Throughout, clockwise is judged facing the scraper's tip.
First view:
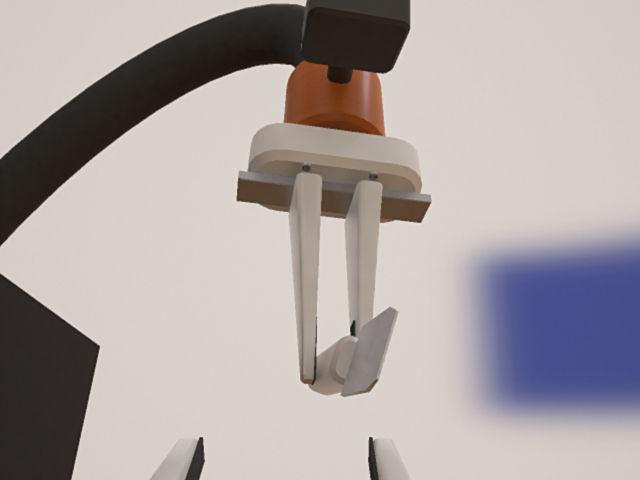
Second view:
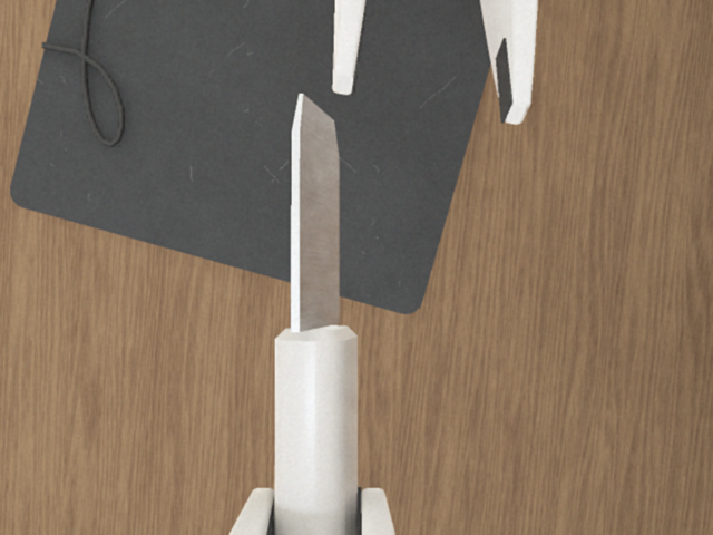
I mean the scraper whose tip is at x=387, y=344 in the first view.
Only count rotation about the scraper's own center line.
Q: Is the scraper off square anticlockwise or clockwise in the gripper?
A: Clockwise
